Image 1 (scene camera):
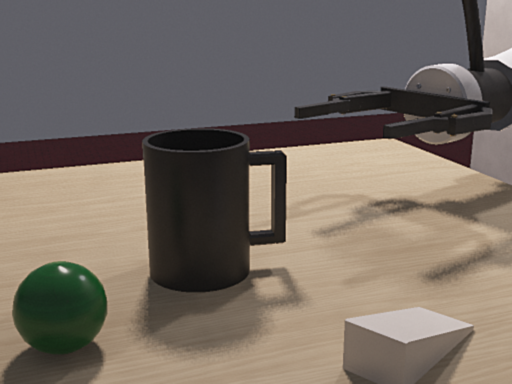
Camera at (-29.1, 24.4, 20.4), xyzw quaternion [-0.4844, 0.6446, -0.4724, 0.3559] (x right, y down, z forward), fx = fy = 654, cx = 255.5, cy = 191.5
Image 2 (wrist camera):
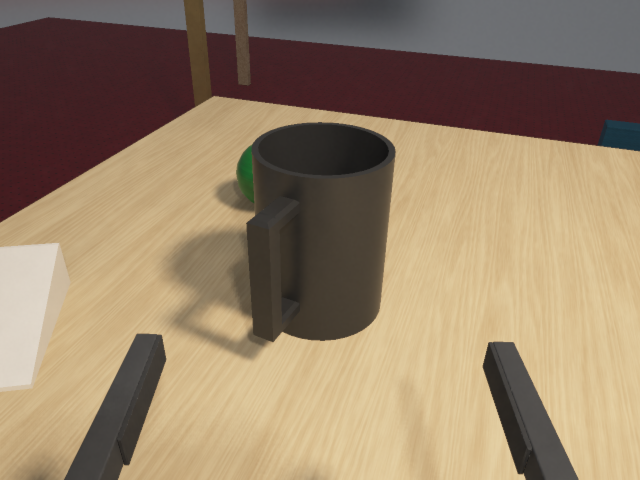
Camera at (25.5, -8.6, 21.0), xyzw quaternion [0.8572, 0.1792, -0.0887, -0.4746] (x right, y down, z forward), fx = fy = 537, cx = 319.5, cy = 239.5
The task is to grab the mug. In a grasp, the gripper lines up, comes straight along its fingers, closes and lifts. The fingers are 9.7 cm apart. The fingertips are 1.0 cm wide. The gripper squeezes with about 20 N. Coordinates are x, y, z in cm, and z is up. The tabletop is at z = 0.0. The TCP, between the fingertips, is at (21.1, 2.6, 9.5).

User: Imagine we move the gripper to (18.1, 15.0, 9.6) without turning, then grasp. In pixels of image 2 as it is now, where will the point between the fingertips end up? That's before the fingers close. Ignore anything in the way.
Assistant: (363, 171)

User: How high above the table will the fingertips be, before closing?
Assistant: 9.6 cm

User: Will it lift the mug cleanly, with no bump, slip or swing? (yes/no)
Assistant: no
